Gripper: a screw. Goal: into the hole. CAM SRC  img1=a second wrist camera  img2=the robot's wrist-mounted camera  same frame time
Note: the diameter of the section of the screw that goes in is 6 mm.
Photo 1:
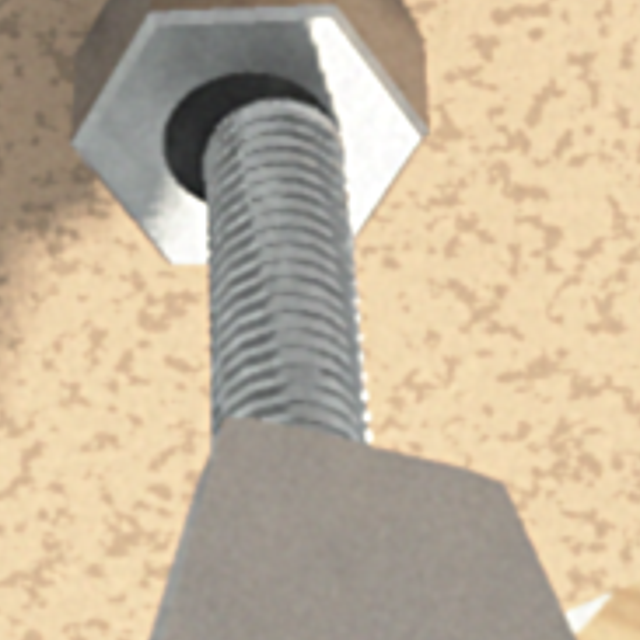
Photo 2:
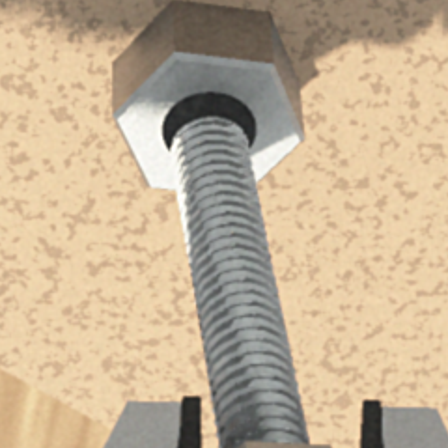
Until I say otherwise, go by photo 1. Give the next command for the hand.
Tilt the screw's tail end 4.8 deg away from the camera, pivoting on its tip. Move the screw 1.1 mm left. Then push it straight in.
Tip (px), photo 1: (276, 157)
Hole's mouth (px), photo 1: (249, 144)
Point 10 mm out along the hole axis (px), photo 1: (248, 293)
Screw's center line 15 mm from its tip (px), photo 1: (286, 361)
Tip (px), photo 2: (208, 146)
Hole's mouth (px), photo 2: (209, 130)
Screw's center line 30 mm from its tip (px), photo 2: (261, 429)
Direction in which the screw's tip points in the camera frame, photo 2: [-0.10, -0.70, 0.71]
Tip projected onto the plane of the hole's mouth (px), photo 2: (208, 143)
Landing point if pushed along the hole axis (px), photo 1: (276, 151)
